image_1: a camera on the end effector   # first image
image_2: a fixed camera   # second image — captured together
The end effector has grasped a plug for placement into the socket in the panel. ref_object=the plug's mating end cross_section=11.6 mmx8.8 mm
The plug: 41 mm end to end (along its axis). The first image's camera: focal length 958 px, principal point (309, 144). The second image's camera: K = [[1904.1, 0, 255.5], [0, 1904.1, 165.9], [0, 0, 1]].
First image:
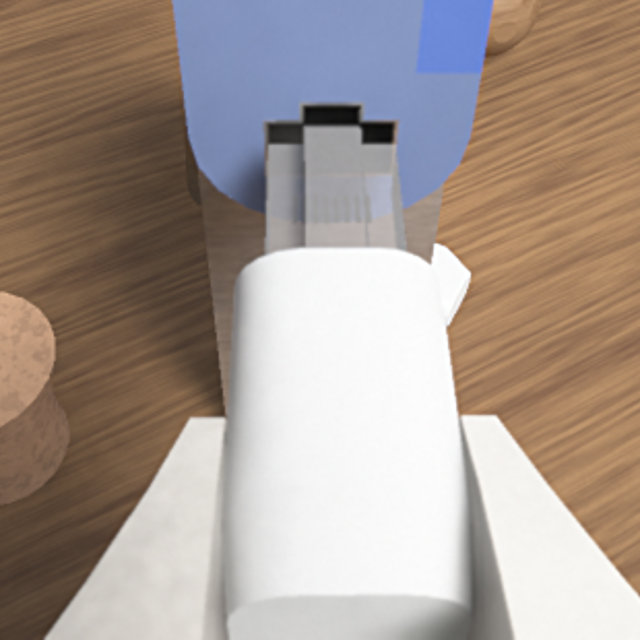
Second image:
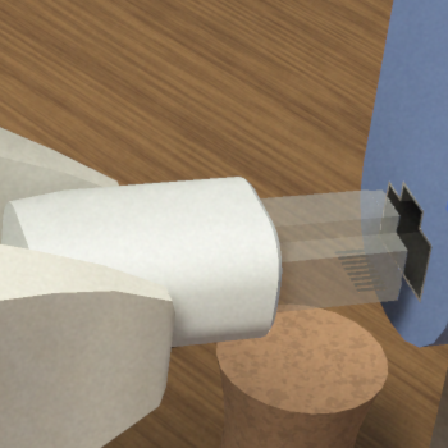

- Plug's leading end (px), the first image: (331, 167)
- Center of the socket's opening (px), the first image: (330, 148)
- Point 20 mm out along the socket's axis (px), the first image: (337, 324)
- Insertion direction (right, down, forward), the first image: [-0.01, -0.70, 0.71]
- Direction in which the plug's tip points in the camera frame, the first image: [-0.01, -0.70, 0.71]
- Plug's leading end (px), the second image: (384, 244)
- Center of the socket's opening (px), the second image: (404, 241)
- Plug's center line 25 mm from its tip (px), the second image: (165, 264)
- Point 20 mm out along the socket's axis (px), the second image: (232, 256)
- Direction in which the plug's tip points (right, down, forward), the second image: [0.94, -0.07, 0.33]
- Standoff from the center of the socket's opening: 2 mm
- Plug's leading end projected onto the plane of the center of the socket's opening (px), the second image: (404, 242)
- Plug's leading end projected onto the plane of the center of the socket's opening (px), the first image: (330, 149)
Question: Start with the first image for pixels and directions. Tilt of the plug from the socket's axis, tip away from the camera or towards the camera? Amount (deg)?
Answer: 0 deg
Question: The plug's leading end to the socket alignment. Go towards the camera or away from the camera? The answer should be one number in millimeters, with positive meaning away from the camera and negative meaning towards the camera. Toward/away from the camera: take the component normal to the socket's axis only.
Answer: 0
